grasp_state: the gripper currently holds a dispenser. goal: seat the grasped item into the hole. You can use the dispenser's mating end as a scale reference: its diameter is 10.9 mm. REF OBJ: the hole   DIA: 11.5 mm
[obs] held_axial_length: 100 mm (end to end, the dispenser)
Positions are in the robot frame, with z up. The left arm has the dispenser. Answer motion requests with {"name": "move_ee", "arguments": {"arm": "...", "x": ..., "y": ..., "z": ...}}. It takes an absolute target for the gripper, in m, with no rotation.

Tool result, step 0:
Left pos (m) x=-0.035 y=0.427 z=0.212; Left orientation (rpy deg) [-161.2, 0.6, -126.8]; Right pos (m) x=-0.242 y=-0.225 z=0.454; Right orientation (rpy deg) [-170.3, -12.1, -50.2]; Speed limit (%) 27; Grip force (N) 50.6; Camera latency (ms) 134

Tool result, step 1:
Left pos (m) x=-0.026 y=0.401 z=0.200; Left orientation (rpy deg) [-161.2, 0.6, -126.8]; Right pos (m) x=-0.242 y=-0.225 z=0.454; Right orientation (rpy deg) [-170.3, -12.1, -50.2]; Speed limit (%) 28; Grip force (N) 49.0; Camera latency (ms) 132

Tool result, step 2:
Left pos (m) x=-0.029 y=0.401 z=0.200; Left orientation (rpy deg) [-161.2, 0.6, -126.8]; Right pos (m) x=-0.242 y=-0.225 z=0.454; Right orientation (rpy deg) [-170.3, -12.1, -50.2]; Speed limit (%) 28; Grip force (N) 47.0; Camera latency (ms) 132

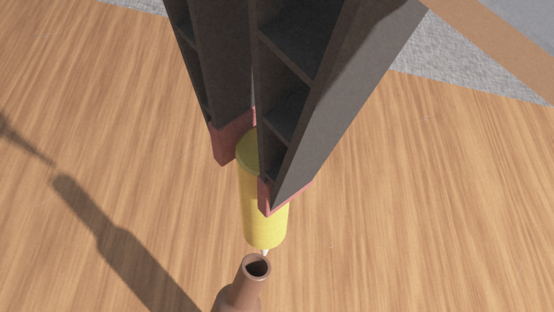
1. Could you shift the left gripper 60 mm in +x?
{"name": "move_ee", "arguments": {"arm": "left", "x": 0.031, "y": 0.401, "z": 0.200}}

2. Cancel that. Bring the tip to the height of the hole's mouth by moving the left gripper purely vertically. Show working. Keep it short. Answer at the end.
Now at x=-0.029 y=0.401 z=0.200
Move by x=0.000 y=0.000 z=-0.007
x: -0.029 + 0.000 = -0.029
y: 0.401 + 0.000 = 0.401
z: 0.200 - 0.007 = 0.193
Final answer: {"name": "move_ee", "arguments": {"arm": "left", "x": -0.029, "y": 0.401, "z": 0.193}}

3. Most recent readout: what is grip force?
47.0 N
